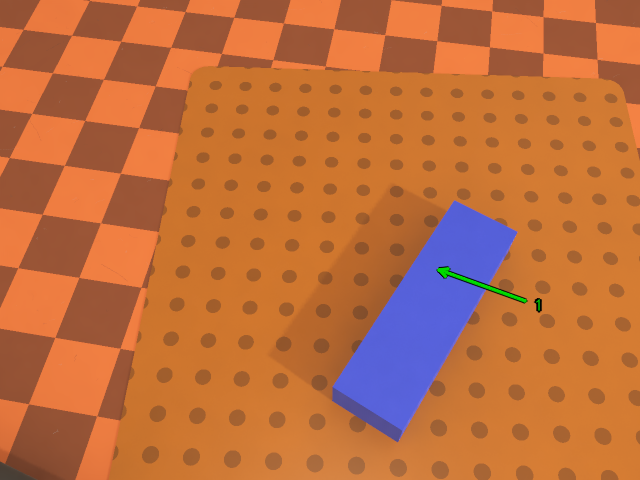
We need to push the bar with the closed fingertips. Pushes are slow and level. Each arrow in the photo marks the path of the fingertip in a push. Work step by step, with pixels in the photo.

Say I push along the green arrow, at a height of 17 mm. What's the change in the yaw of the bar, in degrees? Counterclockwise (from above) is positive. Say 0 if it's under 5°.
Center of mass: (427, 313)
Path: (525, 300) to (439, 269)
Looking along the push, its line passes 24 mm right of the center of mass.
Pushing on the right turns it counterclockwise.
Answer: 25
